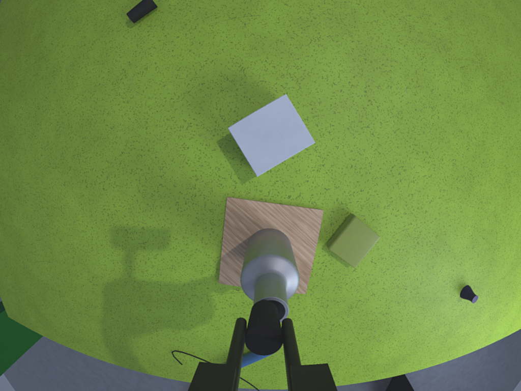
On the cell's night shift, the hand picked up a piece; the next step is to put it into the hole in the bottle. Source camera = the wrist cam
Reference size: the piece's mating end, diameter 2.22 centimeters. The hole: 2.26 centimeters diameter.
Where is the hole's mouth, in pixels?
(270, 311)

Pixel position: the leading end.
(264, 311)

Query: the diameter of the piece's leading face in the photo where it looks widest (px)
27

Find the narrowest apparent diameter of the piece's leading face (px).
23

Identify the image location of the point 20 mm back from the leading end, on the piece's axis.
(264, 324)

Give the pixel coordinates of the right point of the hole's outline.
(285, 311)

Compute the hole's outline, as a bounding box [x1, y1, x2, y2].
[256, 300, 285, 322]

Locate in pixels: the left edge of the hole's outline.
(256, 311)

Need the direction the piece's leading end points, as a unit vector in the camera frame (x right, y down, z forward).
[0.02, -0.01, 1.00]

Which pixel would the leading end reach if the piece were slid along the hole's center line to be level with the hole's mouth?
(264, 308)

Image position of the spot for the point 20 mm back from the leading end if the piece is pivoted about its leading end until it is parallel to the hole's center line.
(264, 328)

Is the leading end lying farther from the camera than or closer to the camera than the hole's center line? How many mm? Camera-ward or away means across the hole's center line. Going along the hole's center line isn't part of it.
3.6 mm closer

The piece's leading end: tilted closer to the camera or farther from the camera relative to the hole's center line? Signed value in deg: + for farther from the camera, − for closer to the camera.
+9

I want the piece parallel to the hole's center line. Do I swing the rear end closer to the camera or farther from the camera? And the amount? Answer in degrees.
9 deg farther

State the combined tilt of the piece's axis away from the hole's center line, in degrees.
9

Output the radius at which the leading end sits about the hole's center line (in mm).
6.1
